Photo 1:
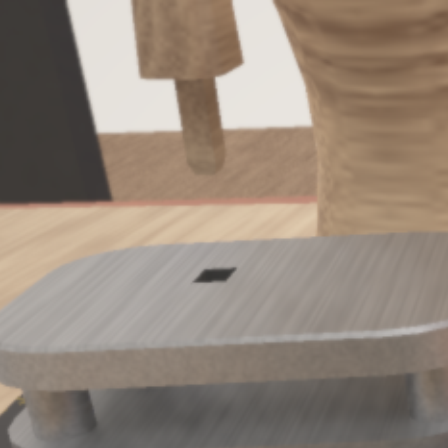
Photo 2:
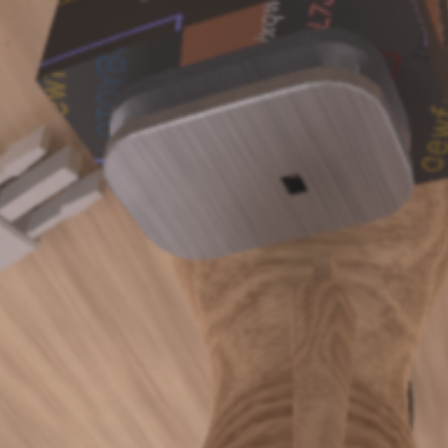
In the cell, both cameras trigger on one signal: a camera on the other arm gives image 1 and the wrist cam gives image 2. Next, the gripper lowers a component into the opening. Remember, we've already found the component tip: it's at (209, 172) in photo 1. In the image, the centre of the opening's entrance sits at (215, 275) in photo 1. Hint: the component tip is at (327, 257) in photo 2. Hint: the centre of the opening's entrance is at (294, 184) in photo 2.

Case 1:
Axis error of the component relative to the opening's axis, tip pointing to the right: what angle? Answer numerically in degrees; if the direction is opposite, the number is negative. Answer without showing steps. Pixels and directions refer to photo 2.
+2

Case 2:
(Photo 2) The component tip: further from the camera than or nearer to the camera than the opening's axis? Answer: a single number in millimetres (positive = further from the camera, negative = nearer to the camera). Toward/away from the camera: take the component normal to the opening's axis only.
+8.4

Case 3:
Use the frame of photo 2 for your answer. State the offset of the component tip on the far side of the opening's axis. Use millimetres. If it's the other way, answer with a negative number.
+8.4

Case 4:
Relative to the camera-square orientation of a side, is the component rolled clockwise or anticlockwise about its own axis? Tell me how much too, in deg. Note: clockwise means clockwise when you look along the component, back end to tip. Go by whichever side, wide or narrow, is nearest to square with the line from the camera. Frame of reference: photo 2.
Can't tell exactly from this view: probably between 12° anticlockwise and 43° anticlockwise. A closer look or another angle would help.

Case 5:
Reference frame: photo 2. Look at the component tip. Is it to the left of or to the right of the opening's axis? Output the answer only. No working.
Right

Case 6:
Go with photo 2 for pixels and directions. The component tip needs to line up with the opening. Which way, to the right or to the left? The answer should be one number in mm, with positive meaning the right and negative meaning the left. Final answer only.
-4.9

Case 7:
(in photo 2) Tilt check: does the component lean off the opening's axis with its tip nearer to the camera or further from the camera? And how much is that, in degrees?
1° nearer
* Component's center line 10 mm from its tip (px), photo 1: (191, 58)
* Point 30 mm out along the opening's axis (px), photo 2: (290, 350)
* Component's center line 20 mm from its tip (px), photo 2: (322, 369)
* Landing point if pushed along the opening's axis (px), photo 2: (327, 222)
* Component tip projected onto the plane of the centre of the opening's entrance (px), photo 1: (223, 246)

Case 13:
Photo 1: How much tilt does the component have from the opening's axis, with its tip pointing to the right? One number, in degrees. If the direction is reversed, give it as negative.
-2
